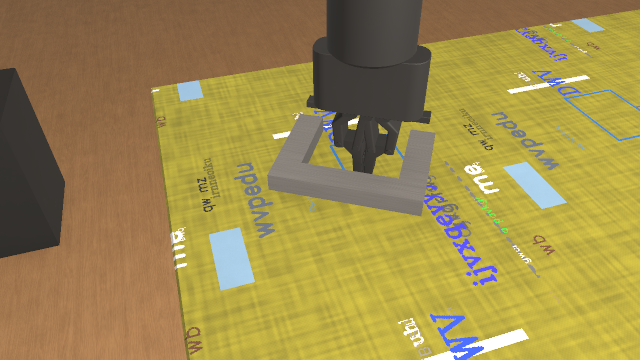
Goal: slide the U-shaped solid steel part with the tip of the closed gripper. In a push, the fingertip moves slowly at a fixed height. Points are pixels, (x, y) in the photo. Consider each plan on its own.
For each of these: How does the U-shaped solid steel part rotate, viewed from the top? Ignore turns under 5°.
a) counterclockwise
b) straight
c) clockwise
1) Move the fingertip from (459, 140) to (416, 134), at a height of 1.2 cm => a
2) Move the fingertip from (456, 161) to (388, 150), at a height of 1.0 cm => a
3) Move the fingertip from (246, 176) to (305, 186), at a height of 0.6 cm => a
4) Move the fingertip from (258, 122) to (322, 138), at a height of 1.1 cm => c
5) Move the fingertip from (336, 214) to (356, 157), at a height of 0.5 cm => b
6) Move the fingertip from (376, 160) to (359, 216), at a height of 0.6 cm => c
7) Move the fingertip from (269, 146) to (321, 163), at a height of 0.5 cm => b
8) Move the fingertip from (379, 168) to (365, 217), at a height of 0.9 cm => c
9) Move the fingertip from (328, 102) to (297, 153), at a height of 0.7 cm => a
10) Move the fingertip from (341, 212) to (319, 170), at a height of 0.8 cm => c
